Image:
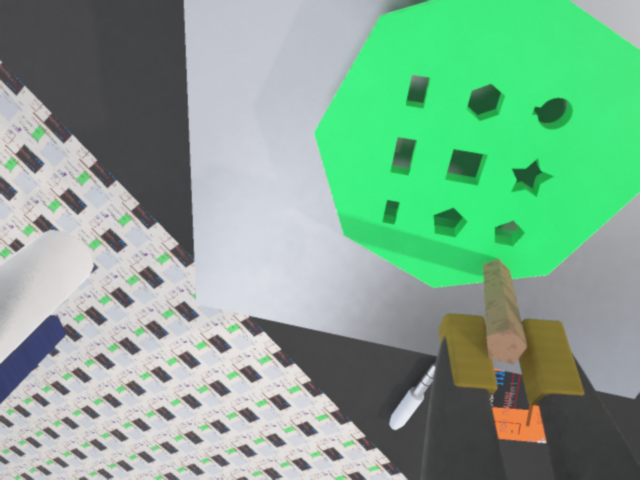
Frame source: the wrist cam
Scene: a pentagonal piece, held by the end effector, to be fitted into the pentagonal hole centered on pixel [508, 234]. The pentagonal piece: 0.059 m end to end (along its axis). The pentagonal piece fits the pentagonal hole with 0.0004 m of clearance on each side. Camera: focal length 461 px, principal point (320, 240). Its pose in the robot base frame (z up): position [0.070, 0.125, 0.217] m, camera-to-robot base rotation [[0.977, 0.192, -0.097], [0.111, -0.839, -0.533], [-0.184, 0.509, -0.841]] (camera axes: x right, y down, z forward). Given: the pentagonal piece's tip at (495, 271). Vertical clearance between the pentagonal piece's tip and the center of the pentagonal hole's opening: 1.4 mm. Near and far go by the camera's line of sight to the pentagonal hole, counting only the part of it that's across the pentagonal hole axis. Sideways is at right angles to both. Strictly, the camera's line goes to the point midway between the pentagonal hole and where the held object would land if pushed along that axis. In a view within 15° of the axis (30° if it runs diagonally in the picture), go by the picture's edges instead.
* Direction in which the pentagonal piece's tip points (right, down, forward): [0.31, -0.25, 0.92]
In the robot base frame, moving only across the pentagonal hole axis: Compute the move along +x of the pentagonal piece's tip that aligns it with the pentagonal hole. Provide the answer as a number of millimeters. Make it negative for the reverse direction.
0.0
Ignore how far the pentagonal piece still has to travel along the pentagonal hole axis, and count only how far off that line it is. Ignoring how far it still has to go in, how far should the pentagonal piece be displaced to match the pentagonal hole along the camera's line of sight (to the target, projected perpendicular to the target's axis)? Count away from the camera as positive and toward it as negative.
-12.8 mm
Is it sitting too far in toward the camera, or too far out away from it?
Too far out away from it
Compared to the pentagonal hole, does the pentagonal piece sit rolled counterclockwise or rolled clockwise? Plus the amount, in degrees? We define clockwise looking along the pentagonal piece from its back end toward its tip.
3 degrees counterclockwise
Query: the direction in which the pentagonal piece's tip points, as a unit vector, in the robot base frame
[0.16, -0.25, -0.96]
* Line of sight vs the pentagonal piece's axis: 18 degrees
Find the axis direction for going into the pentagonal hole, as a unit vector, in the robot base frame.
[0.00, 0.00, -1.00]
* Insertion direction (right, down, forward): [0.18, -0.51, 0.84]
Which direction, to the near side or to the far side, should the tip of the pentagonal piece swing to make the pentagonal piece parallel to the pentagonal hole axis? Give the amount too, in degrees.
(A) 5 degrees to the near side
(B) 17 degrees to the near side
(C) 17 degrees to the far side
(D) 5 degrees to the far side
B
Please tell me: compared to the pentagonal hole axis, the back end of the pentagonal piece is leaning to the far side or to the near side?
Near side
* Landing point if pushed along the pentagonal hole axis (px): (494, 269)
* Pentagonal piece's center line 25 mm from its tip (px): (498, 296)
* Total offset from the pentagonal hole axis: 14.7 mm
